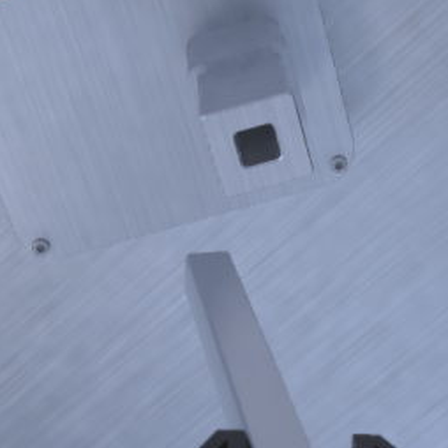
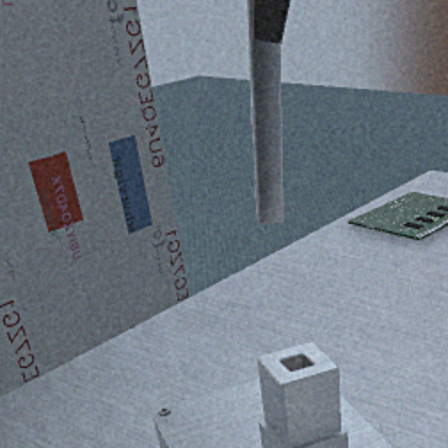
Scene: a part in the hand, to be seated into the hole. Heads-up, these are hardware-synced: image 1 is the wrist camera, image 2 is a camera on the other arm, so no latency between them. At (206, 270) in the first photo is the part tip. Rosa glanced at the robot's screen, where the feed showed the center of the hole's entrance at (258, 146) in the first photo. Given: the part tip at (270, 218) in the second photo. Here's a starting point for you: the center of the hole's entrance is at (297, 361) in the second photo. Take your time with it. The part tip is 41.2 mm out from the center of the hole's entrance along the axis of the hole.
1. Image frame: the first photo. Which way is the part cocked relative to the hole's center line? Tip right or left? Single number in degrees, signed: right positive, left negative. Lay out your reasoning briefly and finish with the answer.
Tip at (206, 270)
30 mm back along its center line: (246, 378)
If it were straight, that would be at (214, 390)
The difference has a component of 32.6 px right
At about 7.22 px/mm, that's 32.6 / 7.22 = 4.5 mm
Its tail end leans asin(4.5 / 30) = 9° that way, so its tip points left
Answer: -9
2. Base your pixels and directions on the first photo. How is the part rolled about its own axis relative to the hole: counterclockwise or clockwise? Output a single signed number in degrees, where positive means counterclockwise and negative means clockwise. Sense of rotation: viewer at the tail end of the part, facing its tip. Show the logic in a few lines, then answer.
Across its tip, its midline runs from (187, 272) to (225, 269)
Matched to the hole, that would run from (187, 277) to (225, 263)
So it's rolled about 18° clockwise
Answer: -18
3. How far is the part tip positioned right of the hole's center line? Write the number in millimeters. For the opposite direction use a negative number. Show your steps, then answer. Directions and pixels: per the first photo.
Tip at (206, 270), hole at (258, 146)
Gap along the axis ≈ 41.2 mm
Pushed straight in, it lands at (199, 161)
Its miss has a component of 60.5 px left
Scale that way ≈ 4.83 px/mm
Offset = 60.5 / 4.83 = 12.5 mm
Answer: -12.5
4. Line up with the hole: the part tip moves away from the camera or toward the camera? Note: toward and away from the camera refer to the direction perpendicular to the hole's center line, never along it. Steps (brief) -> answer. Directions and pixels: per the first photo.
The first photo: tip at (206, 270), hole at (258, 146)
The second photo: tip at (270, 218), hole at (297, 361)
Let g be the gap along the axis, d the offset away from the first photo's camera, and s the offset to the right in the first photo
s ≈ -12.5 mm
In the first photo it looks 18.6 mm out along the axis: 0.44 g + 0.9 d + 0.06 s = 18.6
In the second photo it looks 41.7 mm out along the axis: 0.87 g - 0.12 d - 0.48 s = 41.7
Solving: g = 41.2 mm, d = 1.3 mm
Answer: Toward
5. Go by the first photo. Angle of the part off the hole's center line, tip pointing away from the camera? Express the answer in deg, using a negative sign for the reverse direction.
2
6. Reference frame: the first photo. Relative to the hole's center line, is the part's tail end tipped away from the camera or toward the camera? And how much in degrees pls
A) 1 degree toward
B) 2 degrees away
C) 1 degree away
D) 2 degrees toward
D
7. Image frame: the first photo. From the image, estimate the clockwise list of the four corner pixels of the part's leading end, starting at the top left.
(187, 254), (226, 251), (225, 286), (186, 289)
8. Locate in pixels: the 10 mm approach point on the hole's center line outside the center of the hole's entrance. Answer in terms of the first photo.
(262, 168)
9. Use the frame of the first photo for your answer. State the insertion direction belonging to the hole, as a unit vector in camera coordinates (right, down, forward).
[-0.11, -0.36, 0.93]
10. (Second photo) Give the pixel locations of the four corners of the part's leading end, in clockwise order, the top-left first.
(257, 213), (280, 212), (282, 222), (259, 223)
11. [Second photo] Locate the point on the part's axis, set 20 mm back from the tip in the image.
(267, 147)
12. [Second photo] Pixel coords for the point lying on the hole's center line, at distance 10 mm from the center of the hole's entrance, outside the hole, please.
(294, 333)
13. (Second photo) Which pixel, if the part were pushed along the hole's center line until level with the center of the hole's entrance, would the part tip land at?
(282, 345)
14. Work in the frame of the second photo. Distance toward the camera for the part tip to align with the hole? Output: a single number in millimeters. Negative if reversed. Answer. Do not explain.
11.9
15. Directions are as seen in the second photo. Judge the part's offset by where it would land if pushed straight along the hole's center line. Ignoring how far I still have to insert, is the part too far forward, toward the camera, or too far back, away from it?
It's too far back.
